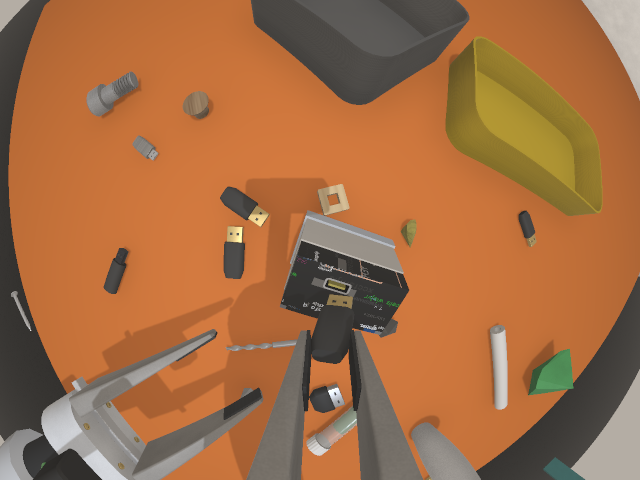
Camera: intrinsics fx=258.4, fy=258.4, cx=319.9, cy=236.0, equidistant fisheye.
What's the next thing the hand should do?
Tilt the gripped USB plug's tail end 9 degrees to the right, pivoting on its tip. Roll it 19 degrees clockwise, as seen from its tail end. Shift the gripped USB plug 1.9 mm to the left and 1.6 mm nearer to the camera. Then guide it straight in.

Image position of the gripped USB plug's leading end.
(341, 298)

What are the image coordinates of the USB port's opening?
(337, 286)

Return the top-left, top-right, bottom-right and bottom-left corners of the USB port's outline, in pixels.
(327, 279), (350, 286), (346, 293), (324, 286)

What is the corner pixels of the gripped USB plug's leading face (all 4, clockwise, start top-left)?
(329, 293), (353, 296), (352, 303), (329, 300)

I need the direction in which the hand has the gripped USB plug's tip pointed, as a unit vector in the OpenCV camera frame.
[0.20, -0.39, 0.90]

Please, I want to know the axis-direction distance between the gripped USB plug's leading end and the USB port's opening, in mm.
8.9

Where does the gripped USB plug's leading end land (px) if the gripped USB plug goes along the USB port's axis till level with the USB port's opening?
(340, 288)
